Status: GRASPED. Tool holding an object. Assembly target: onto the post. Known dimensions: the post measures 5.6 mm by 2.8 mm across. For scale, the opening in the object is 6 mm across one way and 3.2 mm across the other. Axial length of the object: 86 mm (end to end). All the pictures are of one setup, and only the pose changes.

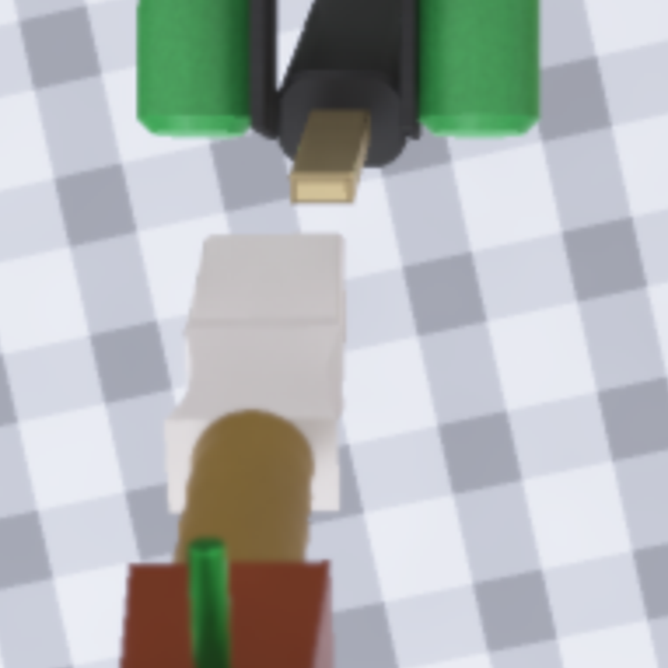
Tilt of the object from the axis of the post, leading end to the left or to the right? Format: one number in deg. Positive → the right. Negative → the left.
-4
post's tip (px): (321, 191)
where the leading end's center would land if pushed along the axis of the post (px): (301, 198)

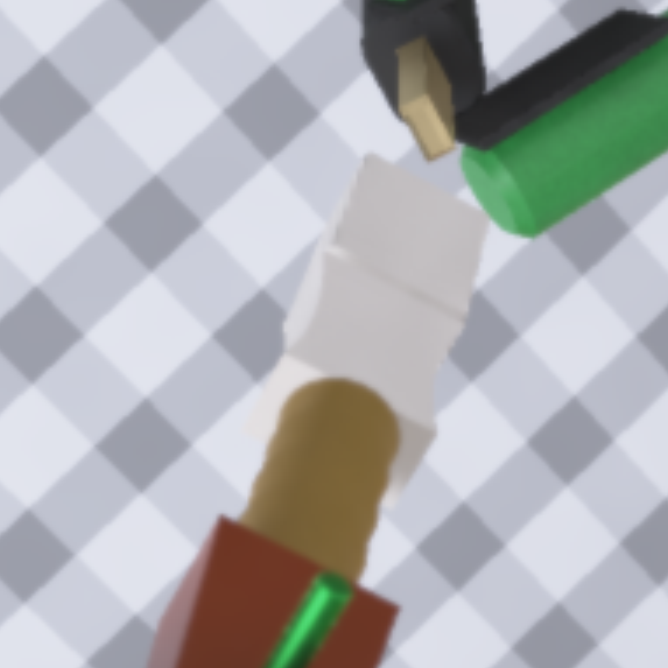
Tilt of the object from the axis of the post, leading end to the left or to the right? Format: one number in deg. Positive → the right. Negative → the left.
8
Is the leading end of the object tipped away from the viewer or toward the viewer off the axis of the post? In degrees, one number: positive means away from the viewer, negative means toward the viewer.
-4
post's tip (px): (427, 131)
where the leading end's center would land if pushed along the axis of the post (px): (405, 134)

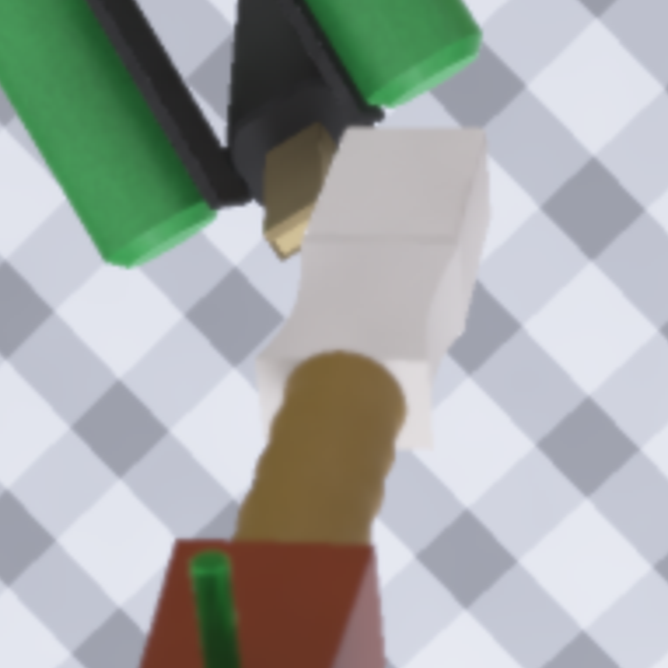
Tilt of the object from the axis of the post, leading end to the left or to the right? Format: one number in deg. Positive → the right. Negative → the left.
11
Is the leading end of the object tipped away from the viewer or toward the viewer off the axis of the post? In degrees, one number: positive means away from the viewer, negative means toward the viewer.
-7
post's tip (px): (301, 233)
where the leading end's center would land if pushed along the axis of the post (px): (417, 167)
